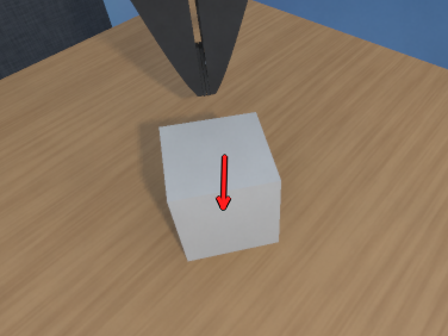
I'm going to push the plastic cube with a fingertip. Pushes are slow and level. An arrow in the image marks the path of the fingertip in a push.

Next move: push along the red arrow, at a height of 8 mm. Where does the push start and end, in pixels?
From (224, 156) to (223, 207)

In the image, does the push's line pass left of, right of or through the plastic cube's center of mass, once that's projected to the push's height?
Through it

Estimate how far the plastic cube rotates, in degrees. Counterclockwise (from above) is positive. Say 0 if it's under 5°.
0
